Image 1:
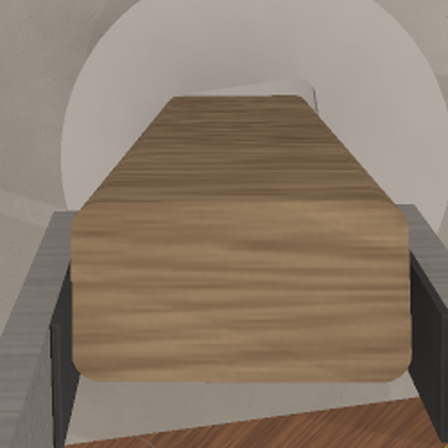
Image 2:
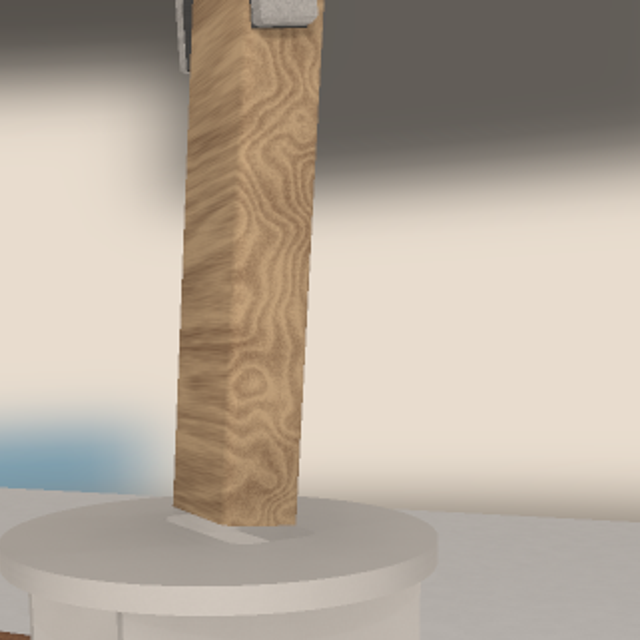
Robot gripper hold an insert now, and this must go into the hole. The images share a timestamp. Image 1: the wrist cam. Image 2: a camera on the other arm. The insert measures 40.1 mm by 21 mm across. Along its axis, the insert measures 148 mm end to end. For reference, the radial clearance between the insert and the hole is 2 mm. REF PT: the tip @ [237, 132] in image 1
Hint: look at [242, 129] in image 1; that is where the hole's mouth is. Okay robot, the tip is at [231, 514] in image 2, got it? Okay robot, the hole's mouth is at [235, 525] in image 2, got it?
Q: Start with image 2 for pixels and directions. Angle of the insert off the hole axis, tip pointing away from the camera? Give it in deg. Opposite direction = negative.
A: -3
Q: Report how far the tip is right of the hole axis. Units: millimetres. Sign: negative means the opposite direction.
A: -1.1
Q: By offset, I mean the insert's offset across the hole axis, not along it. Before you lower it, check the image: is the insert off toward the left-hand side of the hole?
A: Yes
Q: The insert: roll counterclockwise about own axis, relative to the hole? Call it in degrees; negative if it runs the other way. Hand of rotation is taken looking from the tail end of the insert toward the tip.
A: -7
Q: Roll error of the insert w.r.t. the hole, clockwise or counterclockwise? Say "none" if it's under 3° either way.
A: clockwise
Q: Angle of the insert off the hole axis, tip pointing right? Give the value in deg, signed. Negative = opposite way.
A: -4
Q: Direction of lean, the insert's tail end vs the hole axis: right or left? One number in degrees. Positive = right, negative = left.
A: 4
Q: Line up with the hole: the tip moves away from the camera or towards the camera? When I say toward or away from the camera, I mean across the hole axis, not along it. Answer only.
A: towards
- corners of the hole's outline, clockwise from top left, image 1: [160, 97], [312, 75], [325, 161], [173, 182]
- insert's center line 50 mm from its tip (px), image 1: [237, 160]
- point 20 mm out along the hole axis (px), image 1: [245, 144]
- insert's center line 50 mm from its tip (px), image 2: [239, 328]
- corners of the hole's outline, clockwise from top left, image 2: [157, 517], [233, 508], [323, 533], [238, 546]
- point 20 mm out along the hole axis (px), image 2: [234, 452]
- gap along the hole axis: 2.6 mm
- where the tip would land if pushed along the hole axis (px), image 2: [231, 524]
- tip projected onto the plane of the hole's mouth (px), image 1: [236, 130]
